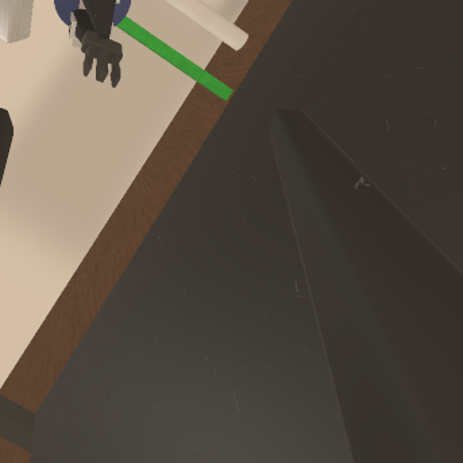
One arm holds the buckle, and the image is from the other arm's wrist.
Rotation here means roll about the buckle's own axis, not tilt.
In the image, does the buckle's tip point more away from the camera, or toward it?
Toward
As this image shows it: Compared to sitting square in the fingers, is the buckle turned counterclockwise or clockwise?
Clockwise
